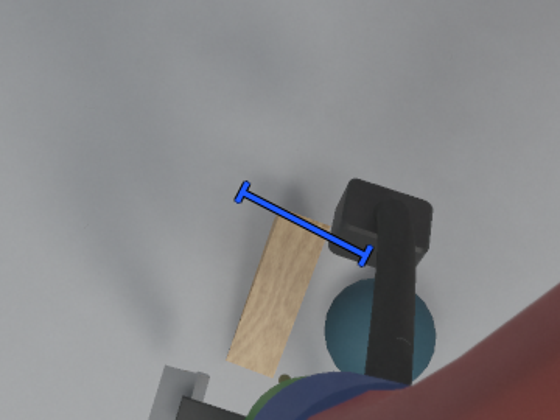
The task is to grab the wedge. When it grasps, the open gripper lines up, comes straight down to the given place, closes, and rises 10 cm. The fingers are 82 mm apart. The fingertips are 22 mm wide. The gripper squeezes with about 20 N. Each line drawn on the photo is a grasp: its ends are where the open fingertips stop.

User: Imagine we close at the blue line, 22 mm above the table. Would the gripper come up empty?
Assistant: No
